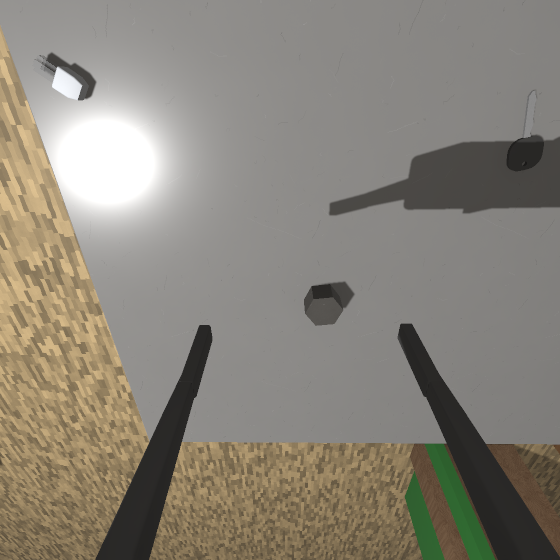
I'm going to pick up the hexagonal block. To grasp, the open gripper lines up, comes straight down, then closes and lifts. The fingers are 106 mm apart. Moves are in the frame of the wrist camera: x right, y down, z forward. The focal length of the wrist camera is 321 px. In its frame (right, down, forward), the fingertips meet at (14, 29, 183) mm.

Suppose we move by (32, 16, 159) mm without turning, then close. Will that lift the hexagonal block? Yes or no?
No

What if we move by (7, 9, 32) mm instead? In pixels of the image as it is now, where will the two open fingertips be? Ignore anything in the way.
(232, 338) and (391, 337)

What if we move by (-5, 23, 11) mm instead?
(206, 366) and (382, 365)
